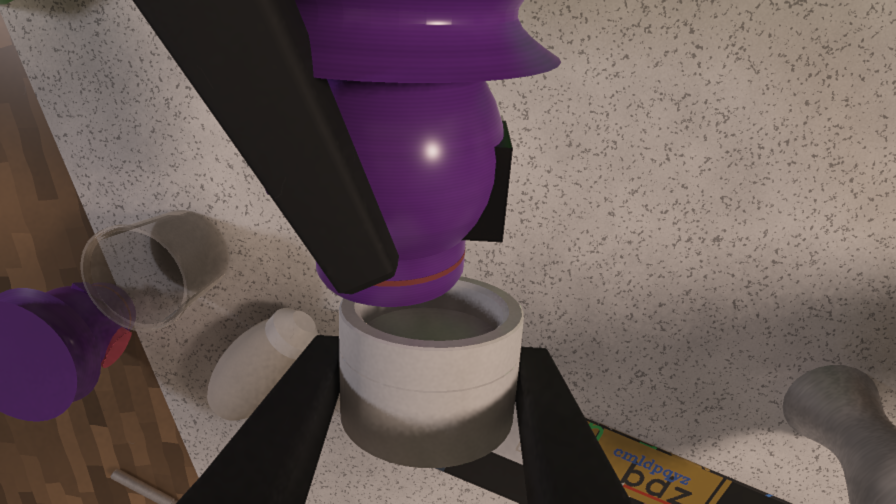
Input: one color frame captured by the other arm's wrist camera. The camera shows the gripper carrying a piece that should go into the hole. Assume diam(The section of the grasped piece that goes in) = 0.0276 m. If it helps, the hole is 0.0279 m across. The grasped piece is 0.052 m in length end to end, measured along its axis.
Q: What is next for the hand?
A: Tilt the piece's rear end 10° away from the viewer, pivoting on its tip. Shift the piece 8.1 mm to the right. Then slide it straight in.
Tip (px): [390, 268]
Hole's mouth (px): [432, 304]
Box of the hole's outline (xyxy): [359, 278, 503, 338]
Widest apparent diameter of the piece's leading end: 138 px
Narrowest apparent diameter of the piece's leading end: 70 px
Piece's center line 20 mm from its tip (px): [390, 167]
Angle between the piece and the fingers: 28°
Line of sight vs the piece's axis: 60°
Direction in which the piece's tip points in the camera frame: [-0.05, 0.88, 0.47]
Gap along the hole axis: 7.1 mm
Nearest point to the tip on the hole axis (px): [433, 270]
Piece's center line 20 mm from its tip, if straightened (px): [393, 163]
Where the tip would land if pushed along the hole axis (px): [390, 302]
